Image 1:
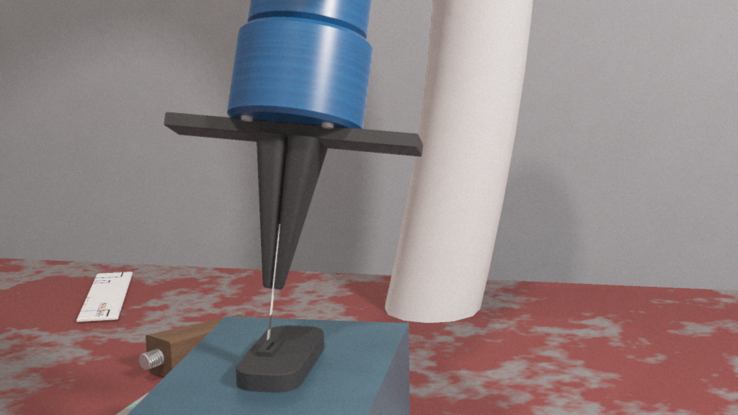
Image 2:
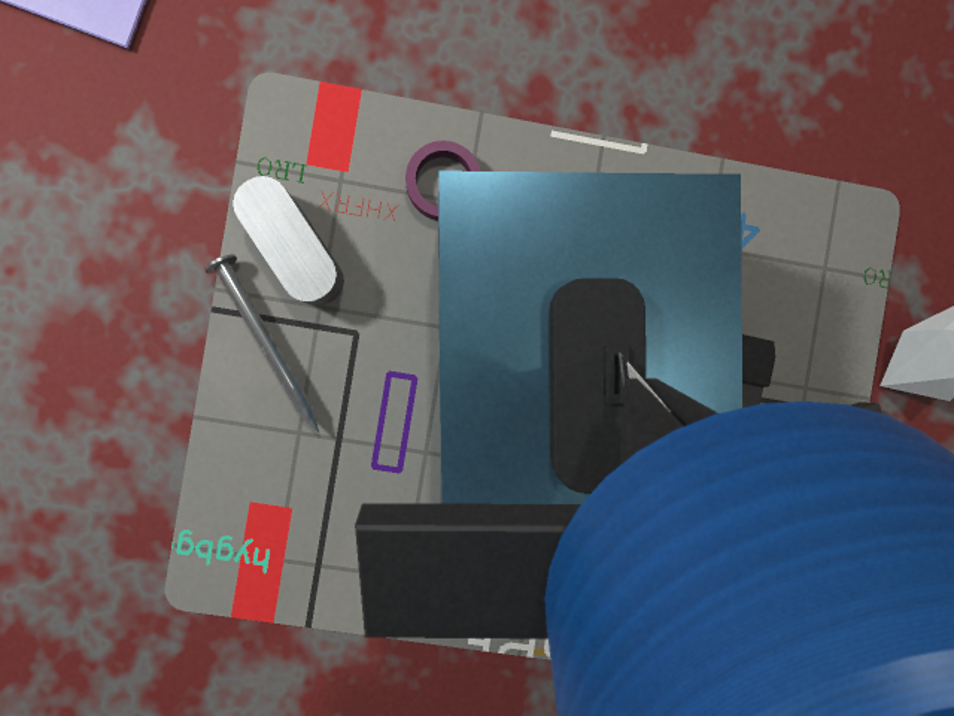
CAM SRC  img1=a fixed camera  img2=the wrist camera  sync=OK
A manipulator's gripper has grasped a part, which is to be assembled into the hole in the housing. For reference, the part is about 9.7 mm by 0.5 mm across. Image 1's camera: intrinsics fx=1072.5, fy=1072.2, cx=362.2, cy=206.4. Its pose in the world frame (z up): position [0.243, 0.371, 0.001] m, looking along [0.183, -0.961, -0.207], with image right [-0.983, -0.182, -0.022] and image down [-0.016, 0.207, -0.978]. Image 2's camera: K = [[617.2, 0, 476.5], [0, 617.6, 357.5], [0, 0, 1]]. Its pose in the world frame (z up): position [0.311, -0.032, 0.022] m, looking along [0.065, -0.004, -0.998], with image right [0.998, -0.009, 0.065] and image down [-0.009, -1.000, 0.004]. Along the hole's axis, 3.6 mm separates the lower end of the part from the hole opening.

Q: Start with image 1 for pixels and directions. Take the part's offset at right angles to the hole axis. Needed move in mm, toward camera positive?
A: -1.4 mm
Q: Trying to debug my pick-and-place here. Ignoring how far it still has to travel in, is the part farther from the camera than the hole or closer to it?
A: Closer
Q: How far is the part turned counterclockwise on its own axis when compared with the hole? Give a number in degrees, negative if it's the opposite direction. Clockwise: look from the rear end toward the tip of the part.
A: 11
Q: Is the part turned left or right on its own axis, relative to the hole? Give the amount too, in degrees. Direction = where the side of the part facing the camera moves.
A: Right, 11°
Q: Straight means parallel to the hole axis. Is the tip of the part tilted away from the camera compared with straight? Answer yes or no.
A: no
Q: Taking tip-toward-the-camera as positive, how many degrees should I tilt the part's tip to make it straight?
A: -12 degrees
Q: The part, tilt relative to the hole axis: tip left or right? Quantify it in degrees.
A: Left, 8°
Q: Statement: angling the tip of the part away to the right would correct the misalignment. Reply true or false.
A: true
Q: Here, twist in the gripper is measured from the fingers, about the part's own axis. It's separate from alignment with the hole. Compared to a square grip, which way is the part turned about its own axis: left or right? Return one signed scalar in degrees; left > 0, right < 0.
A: -11
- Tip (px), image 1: (268, 338)
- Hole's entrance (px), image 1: (269, 345)
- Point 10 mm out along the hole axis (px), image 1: (268, 322)
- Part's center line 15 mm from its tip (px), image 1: (272, 302)
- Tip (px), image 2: (621, 369)
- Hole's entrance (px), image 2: (617, 374)
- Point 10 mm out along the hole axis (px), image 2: (628, 376)
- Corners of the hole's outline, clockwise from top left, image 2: (615, 355), (619, 355), (620, 394), (615, 394)
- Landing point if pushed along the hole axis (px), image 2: (617, 369)
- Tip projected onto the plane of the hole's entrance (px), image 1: (268, 346)
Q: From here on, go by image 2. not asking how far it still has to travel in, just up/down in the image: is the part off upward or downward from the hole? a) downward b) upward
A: b
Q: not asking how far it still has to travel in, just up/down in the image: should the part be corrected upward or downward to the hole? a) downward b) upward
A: a
